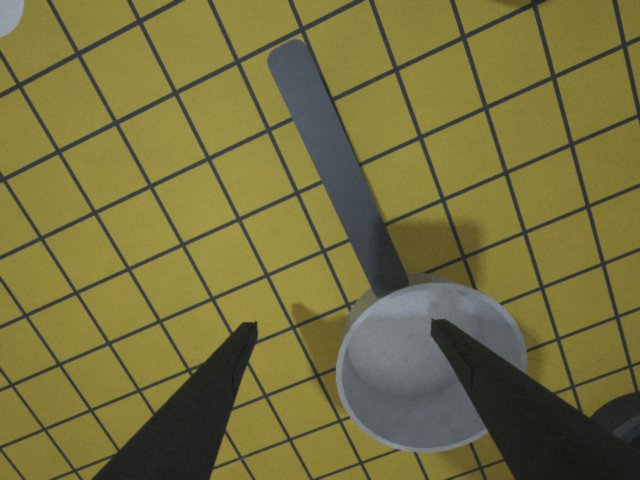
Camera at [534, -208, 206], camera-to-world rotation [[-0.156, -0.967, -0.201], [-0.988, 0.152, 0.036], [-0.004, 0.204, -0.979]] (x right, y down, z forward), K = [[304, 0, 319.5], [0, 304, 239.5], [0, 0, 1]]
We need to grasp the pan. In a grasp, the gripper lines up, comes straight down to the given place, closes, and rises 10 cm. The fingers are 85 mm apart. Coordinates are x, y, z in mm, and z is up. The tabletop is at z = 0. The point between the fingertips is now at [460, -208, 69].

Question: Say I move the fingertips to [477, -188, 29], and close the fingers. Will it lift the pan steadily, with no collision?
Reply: No
